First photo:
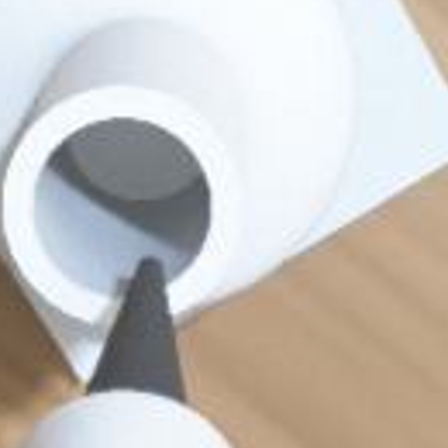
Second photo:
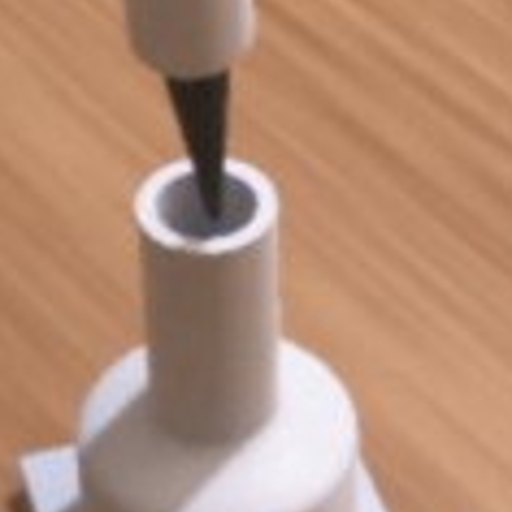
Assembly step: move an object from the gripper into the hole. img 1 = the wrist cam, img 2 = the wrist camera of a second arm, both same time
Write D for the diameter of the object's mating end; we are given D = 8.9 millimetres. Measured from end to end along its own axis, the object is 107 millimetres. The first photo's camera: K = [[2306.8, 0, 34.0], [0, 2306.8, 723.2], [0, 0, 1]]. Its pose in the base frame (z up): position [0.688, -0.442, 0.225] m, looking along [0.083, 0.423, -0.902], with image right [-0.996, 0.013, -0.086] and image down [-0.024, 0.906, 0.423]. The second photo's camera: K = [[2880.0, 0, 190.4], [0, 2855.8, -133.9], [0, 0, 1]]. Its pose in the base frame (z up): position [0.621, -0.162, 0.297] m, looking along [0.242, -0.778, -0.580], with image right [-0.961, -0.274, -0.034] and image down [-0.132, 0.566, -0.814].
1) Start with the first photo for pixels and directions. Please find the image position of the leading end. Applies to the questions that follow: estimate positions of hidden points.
(150, 267)
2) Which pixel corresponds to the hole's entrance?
(121, 209)
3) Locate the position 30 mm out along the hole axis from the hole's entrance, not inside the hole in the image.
(95, 324)
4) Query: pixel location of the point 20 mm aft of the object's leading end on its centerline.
(135, 399)
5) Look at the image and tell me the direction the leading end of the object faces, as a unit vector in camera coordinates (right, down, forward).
[0.09, -0.57, 0.82]
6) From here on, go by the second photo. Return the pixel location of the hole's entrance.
(206, 204)
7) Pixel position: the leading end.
(214, 214)
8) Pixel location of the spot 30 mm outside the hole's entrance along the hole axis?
(198, 7)
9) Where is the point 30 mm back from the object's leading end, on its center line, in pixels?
(193, 47)
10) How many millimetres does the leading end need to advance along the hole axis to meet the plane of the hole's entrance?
2.0 mm
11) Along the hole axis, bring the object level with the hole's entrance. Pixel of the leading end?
(215, 227)
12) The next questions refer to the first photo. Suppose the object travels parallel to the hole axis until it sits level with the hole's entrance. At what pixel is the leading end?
(151, 261)
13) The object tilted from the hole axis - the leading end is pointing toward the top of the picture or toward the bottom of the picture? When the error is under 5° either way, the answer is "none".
up
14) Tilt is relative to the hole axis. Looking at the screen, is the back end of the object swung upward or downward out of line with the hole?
downward
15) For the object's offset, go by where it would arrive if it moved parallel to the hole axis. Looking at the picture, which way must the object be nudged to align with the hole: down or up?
Up
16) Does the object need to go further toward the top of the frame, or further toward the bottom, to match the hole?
Further toward the top
